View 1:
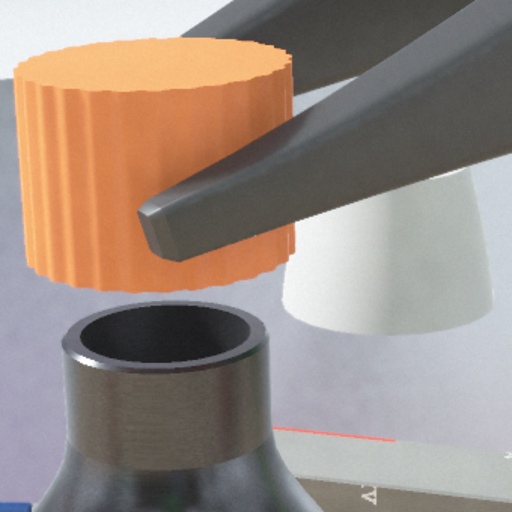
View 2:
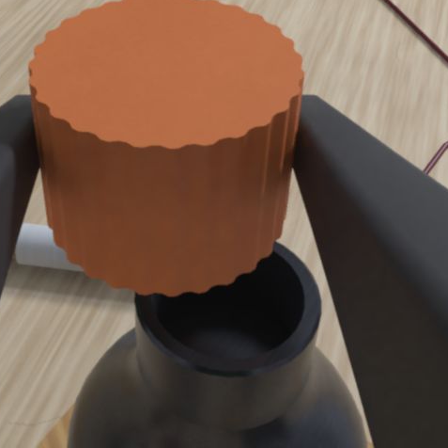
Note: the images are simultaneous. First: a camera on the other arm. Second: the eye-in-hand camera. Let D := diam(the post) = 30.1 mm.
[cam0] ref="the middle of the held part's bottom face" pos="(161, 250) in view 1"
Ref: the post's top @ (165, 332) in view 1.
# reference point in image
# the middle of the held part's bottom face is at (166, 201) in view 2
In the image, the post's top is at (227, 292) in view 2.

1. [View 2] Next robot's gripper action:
Shift the held part 10.2 mm right and 3.9 mm toward the camera. Then guide it straight on.
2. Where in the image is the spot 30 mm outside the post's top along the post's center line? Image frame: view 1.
(156, 129)
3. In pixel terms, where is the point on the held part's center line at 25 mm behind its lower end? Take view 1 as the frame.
(152, 67)
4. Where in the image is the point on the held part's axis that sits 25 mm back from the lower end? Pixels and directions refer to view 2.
(166, 65)
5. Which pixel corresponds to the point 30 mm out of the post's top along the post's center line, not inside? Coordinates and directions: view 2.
(238, 149)
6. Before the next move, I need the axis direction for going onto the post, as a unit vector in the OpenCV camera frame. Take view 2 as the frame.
[0.00, 0.80, 0.60]
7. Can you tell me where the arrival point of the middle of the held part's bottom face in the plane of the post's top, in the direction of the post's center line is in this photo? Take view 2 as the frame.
(166, 270)
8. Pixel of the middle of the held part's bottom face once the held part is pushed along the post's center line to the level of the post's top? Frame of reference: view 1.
(165, 359)
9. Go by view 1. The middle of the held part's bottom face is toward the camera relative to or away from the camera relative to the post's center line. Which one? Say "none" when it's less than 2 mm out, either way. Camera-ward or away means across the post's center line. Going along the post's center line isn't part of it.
Toward
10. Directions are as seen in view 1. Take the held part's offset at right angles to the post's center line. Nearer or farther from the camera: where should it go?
farther
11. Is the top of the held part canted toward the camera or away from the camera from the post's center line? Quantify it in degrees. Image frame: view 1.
0°
